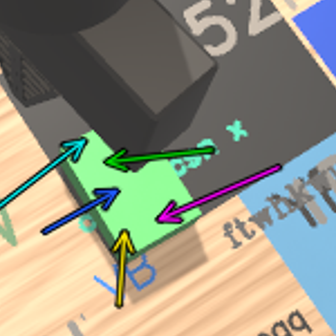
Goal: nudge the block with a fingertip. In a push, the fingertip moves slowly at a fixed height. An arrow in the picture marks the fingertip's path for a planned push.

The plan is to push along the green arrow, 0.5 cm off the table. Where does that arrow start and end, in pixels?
From (212, 149) to (107, 162)

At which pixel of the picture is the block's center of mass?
(127, 186)

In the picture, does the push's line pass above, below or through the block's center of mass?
Above it

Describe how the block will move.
It slides, and turns counterclockwise by about 30° (seen from above).
